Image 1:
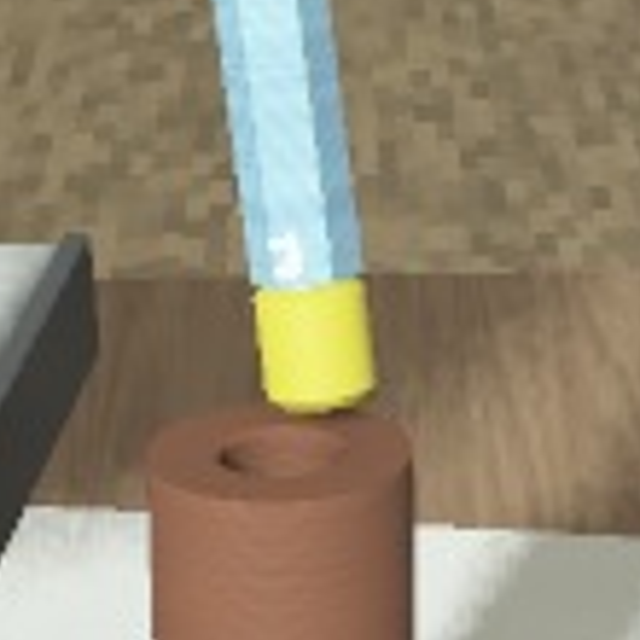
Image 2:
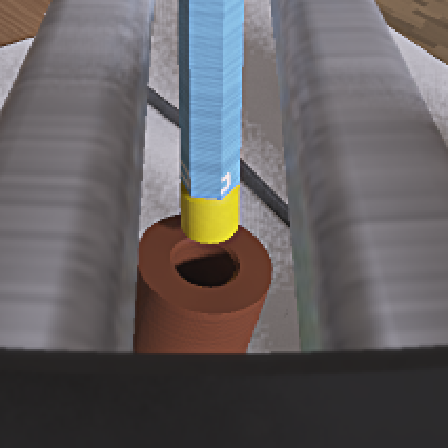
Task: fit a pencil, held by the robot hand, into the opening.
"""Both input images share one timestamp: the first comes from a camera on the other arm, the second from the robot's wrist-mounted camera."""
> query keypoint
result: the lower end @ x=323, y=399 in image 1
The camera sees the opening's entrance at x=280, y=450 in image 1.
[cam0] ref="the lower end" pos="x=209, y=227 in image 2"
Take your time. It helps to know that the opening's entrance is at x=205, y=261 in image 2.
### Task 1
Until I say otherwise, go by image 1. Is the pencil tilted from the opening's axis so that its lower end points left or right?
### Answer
right
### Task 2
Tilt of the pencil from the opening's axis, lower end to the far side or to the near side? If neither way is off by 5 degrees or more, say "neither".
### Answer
near side
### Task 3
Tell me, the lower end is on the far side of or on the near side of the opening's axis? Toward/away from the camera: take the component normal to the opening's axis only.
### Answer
far side
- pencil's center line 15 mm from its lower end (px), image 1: x=300, y=220
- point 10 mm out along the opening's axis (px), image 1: x=277, y=335
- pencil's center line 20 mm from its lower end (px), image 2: x=209, y=132
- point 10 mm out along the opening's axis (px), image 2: x=217, y=218
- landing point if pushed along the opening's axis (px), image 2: x=205, y=241
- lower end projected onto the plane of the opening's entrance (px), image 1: x=324, y=438
